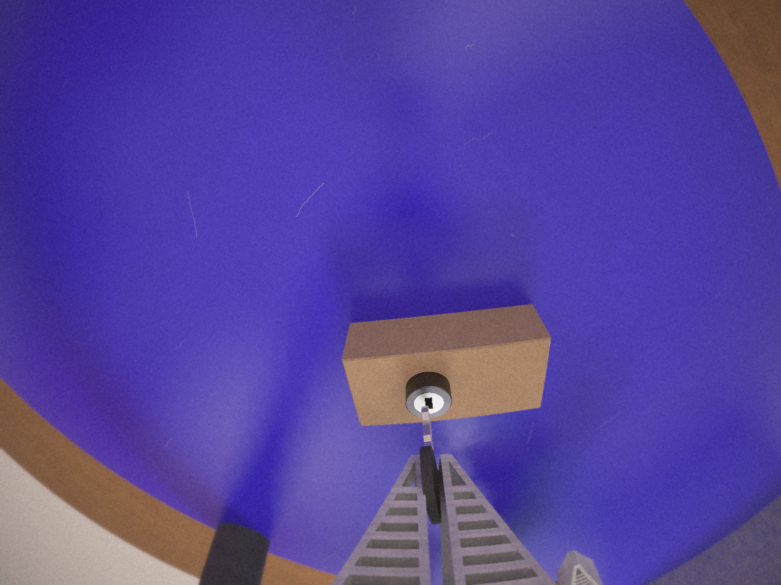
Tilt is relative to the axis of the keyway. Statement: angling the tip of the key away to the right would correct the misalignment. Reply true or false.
true
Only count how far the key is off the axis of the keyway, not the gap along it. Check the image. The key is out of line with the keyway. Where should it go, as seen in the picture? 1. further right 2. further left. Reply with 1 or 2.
1
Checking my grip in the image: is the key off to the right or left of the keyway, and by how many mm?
Left, 1.6 mm
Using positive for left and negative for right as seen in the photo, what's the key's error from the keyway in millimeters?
+1.6 mm
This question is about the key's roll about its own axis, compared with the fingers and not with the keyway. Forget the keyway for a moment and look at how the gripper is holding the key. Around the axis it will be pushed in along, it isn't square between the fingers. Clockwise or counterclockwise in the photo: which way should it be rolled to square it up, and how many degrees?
clockwise, 13 degrees
